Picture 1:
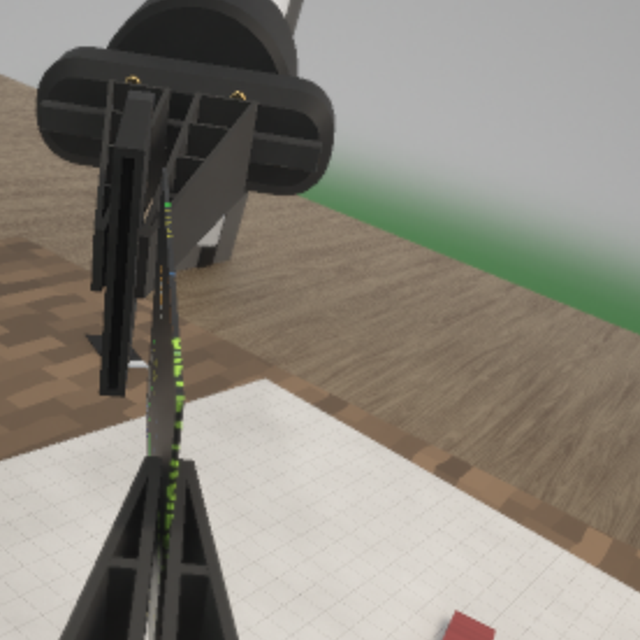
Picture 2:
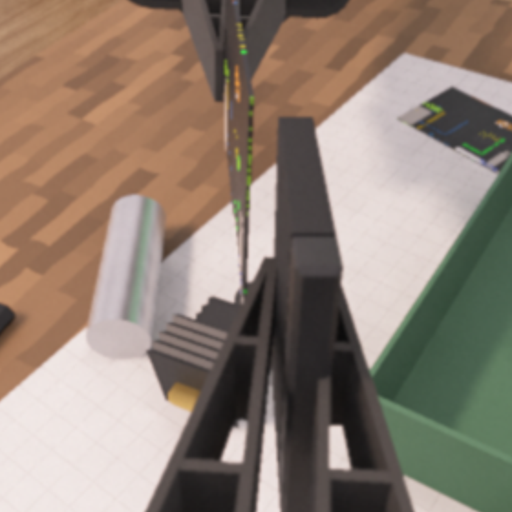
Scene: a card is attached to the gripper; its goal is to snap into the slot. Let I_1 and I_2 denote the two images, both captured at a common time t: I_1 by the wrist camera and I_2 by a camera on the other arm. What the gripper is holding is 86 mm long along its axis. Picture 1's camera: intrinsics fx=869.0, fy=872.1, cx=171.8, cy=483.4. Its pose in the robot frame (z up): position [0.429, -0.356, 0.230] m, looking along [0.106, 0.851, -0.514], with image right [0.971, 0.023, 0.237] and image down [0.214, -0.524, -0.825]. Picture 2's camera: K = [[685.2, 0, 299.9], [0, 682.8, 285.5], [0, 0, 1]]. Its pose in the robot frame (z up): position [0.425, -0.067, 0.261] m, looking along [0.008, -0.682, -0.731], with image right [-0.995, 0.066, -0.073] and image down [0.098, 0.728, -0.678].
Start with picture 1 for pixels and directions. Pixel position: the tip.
(155, 295)
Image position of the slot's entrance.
(119, 284)
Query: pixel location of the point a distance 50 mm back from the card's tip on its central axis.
(159, 424)
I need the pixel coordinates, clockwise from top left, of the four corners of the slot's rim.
(122, 157), (134, 158), (117, 390), (107, 389)
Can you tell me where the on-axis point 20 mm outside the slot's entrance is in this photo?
(112, 327)
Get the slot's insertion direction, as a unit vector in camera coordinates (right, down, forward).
[0.03, -0.62, 0.78]
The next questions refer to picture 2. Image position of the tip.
(247, 217)
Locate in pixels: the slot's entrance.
(288, 251)
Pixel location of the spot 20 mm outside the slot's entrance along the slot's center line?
(283, 198)
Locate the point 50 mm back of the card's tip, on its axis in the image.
(233, 106)
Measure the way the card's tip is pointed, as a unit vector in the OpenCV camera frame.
[0.13, 0.66, -0.74]
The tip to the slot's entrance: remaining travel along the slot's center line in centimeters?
0.9 cm
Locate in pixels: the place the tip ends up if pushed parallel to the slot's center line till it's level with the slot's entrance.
(248, 241)
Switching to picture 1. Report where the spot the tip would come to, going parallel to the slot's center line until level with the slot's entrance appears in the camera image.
(157, 277)
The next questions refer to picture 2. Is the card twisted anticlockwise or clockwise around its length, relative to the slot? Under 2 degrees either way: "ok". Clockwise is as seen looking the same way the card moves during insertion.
ok
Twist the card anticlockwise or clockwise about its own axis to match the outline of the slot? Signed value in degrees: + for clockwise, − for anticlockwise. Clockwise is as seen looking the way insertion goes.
1
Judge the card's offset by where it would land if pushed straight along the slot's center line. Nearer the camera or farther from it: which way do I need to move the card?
Farther from it.
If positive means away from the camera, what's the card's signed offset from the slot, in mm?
-3 mm
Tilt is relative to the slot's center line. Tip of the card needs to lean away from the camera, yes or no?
No
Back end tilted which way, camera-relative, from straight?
Toward the camera.
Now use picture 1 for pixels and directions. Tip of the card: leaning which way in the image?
Left
